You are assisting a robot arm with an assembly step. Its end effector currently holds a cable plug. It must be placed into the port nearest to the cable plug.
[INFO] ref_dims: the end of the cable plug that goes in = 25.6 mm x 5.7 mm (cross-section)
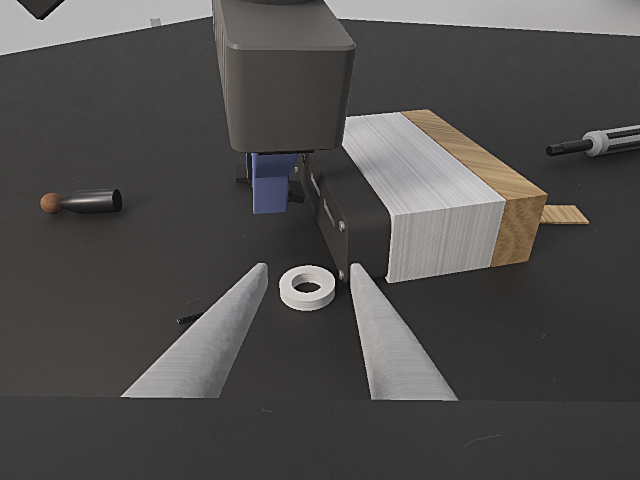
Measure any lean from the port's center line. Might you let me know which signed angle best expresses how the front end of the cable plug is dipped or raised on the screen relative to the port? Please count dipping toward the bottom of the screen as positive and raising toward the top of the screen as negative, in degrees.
+17°
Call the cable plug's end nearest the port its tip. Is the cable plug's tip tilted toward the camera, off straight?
No.
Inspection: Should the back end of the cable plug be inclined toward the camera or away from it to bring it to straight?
The back end should be inclined 3° away from the camera.
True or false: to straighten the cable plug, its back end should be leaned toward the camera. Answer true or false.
false
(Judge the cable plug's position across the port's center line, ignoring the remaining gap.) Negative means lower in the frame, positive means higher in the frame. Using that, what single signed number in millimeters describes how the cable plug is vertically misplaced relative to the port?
-4.8 mm
